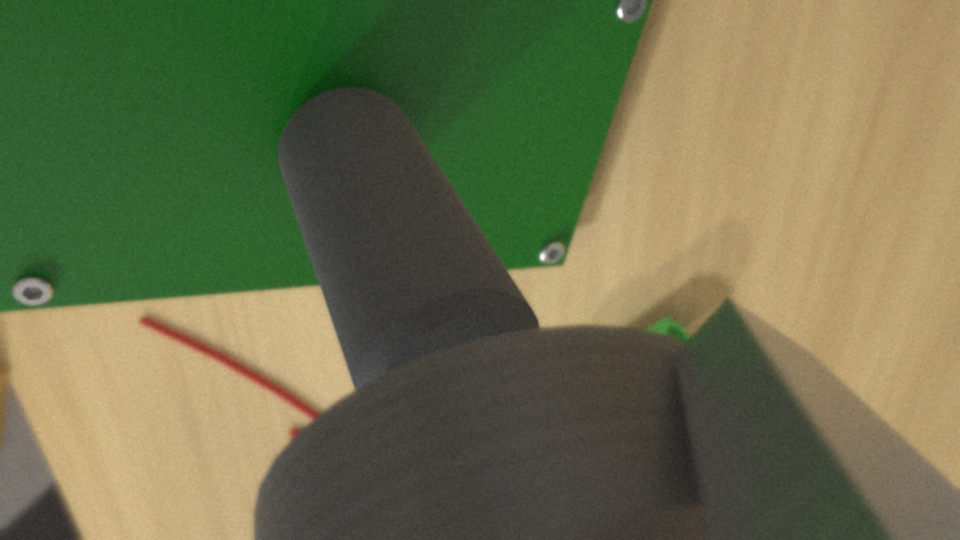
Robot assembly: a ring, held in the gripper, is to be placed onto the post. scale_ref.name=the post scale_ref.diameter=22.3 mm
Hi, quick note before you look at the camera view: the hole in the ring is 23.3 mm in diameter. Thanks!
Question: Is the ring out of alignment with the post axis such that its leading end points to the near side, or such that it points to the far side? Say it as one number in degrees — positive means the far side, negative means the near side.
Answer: -1

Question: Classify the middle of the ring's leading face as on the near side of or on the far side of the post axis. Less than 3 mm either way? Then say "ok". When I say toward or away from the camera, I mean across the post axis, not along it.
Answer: ok

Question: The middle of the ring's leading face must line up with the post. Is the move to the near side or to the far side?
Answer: far side

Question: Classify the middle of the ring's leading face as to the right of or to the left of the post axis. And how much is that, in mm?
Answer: left, 0.4 mm

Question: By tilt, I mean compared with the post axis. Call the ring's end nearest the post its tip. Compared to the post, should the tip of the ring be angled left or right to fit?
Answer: Left.

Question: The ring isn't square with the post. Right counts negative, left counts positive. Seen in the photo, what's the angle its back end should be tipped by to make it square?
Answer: -9°
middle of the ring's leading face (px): [506, 485]
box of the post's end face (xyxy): [378, 315, 531, 432]
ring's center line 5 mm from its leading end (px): [519, 534]
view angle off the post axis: 52 deg
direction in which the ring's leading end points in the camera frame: [-0.22, -0.68, 0.70]
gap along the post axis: 15.0 mm
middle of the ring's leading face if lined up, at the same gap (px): [512, 487]
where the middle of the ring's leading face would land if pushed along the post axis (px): [452, 374]
